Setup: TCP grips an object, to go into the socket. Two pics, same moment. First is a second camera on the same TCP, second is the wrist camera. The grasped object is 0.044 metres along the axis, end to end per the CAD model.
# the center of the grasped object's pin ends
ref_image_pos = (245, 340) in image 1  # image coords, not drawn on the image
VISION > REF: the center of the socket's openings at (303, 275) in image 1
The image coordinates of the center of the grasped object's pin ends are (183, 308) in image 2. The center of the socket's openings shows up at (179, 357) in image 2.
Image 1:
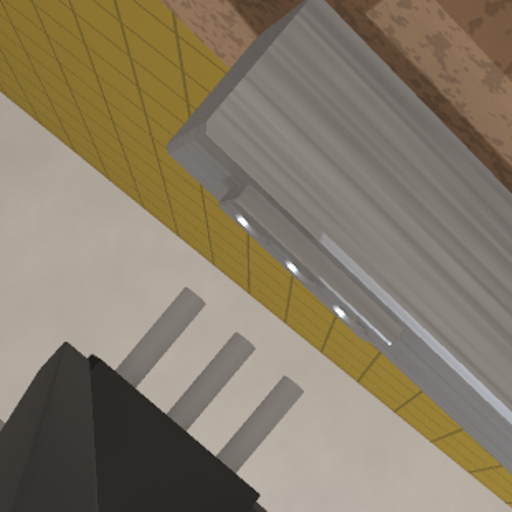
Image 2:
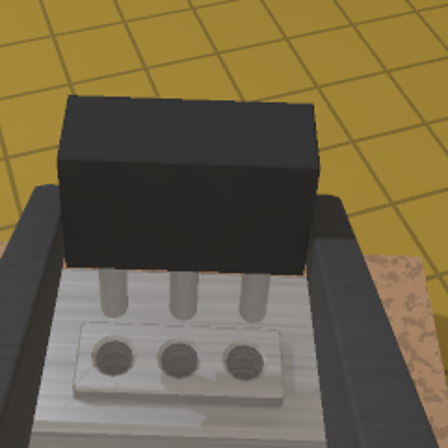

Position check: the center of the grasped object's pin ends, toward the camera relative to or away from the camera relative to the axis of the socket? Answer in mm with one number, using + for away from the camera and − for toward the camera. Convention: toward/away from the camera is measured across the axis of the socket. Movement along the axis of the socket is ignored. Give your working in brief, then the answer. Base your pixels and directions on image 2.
Image 2: leading end at (183, 308), socket at (179, 357)
Image 1: leading end at (245, 340), socket at (303, 275)
Let g be the gap along the axis, d the offset away from image 2's camera, and s the offset to the right in image 2
s ≈ 0.4 mm
In image 2 it looks 8.0 mm out along the axis: 0.52 g + 0.85 d = 8.0
In image 1 it looks 15.0 mm out along the axis: 0.98 g + 0.19 d - 0.05 s = 15.0
Solving: g = 15.3 mm, d = 0.0 mm
=> 0.0
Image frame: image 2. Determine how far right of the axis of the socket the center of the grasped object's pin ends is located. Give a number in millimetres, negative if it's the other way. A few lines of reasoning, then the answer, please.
Leading end at (183, 308), socket at (179, 357)
Gap along the axis ≈ 15.3 mm
Pushed straight in, it lands at (181, 357)
Its miss has a component of 1.9 px right
Scale that way ≈ 5.46 px/mm
Offset = 1.9 / 5.46 = 0.3 mm
=> 0.3
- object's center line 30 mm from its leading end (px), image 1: (136, 470)
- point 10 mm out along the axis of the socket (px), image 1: (266, 318)
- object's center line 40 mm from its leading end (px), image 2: (188, 149)
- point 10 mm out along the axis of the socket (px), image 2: (180, 326)
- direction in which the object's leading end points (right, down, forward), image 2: [-0.03, 0.79, 0.61]
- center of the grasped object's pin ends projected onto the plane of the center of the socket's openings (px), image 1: (301, 273)
